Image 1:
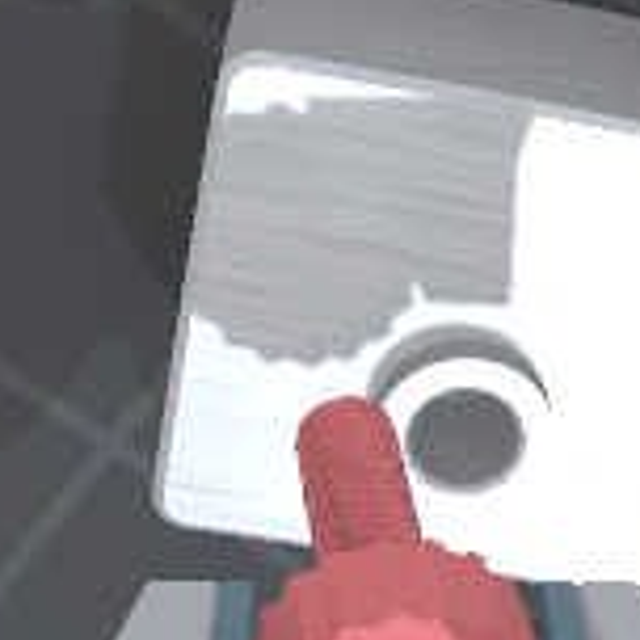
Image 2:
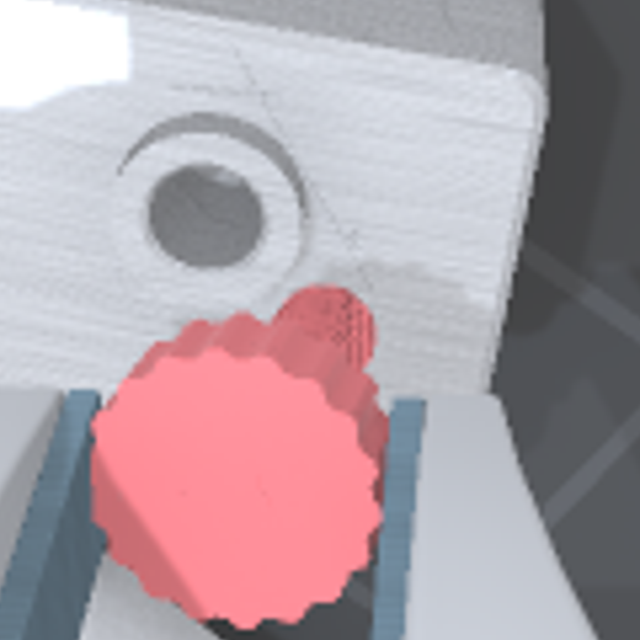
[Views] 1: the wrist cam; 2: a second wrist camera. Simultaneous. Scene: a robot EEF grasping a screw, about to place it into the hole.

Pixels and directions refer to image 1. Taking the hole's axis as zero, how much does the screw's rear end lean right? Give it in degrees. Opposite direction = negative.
6.0
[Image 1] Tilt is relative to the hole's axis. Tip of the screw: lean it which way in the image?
Right
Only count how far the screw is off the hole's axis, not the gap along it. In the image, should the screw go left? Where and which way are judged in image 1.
No
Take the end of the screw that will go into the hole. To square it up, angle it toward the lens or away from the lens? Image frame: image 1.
Away from the lens
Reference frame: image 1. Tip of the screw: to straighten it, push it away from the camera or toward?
Away
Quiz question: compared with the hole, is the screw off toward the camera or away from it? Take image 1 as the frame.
Toward it
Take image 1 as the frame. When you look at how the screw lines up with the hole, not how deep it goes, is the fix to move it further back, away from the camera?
Yes
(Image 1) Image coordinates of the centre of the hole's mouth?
(464, 442)
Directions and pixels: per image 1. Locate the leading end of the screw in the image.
(344, 435)
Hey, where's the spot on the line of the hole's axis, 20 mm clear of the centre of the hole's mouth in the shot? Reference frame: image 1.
(481, 568)
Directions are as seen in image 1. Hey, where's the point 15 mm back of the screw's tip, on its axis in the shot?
(371, 560)
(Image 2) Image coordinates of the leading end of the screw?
(326, 331)
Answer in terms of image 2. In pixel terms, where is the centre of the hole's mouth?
(205, 222)
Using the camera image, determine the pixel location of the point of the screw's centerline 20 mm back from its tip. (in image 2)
(269, 427)
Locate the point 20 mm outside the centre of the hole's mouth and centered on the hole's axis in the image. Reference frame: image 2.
(170, 345)
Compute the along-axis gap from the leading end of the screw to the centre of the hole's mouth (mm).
8.5 mm
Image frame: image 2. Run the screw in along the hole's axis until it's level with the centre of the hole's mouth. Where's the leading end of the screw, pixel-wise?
(334, 280)
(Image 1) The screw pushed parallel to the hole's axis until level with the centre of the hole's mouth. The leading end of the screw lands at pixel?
(344, 387)
